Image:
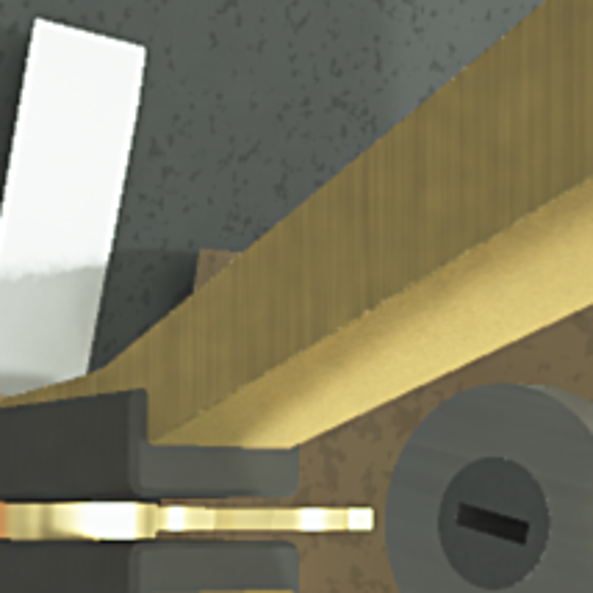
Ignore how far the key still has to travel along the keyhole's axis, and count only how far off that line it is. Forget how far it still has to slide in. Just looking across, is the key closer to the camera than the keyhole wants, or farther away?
closer
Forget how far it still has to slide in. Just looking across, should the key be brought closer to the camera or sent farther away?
farther away
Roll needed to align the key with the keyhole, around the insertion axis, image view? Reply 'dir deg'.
cw 12
